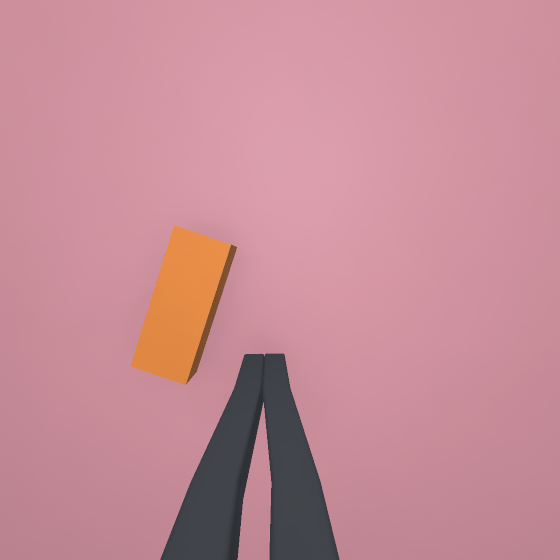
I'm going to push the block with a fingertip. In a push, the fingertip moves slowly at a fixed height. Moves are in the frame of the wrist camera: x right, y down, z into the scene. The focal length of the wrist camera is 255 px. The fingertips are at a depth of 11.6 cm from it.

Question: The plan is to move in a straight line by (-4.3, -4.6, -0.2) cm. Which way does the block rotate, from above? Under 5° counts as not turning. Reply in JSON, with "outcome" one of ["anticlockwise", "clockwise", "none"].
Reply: {"outcome": "anticlockwise"}

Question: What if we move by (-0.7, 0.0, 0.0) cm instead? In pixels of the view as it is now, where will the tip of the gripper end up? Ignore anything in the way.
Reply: (249, 362)
